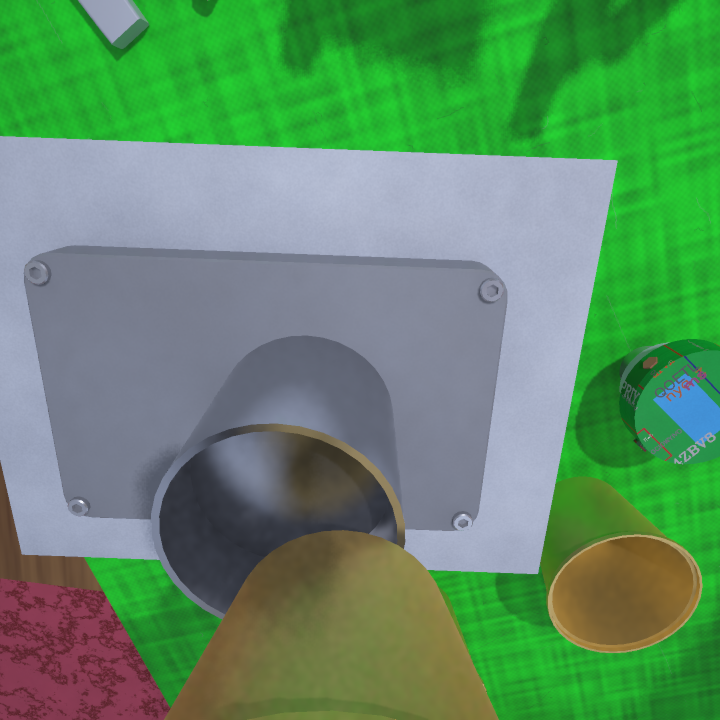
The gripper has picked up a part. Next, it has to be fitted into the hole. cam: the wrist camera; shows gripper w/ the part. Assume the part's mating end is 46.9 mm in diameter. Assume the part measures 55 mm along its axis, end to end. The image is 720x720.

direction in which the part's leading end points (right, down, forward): [0.00, -0.21, 0.98]
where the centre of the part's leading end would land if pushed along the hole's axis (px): (341, 606)
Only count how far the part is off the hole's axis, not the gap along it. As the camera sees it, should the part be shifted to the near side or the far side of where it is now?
the near side
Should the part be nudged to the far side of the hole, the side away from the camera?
No
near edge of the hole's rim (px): (289, 432)
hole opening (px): (278, 537)
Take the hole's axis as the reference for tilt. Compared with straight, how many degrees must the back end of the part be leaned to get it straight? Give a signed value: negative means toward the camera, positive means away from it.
+8°
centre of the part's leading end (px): (340, 627)
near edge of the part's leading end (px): (355, 531)
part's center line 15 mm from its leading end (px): (337, 681)
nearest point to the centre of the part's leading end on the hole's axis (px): (274, 555)
